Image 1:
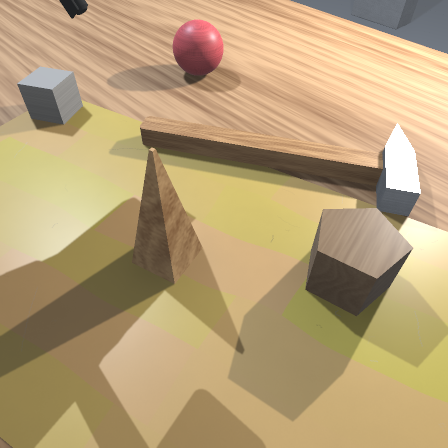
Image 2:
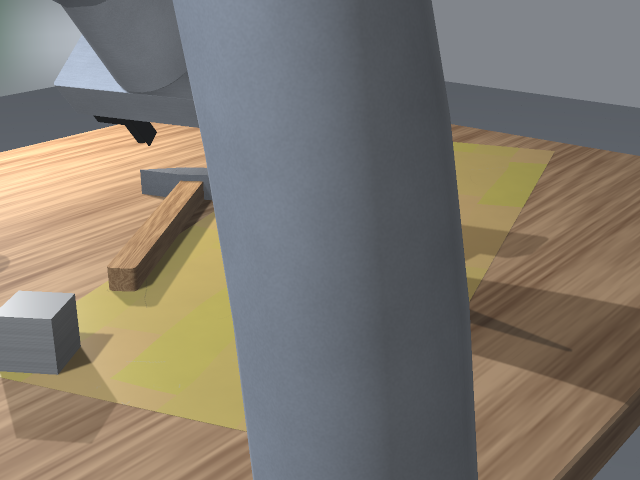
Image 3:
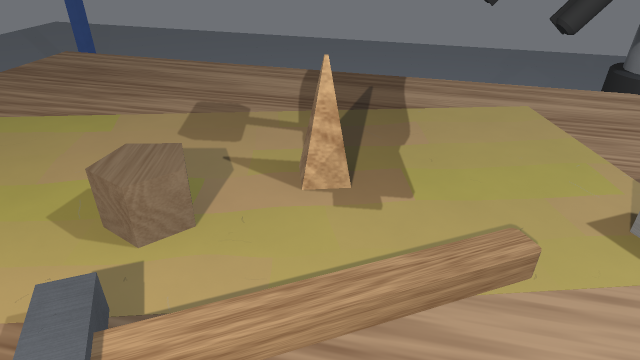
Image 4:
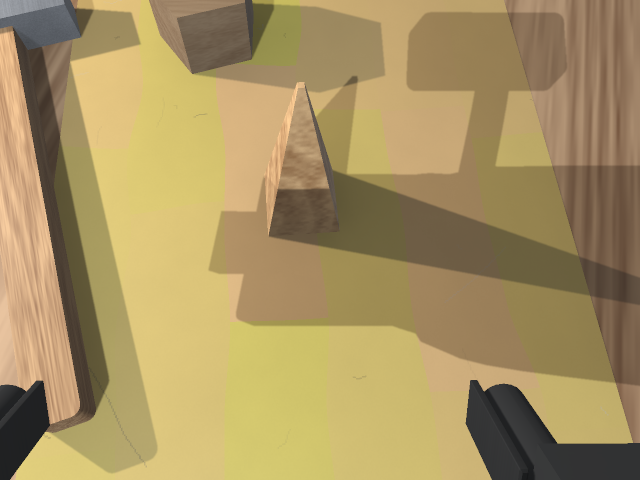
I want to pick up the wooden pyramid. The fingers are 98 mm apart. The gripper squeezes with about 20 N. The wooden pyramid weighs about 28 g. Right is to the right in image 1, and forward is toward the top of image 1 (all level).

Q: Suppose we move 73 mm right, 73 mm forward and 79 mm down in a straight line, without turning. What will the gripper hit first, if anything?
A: Nothing
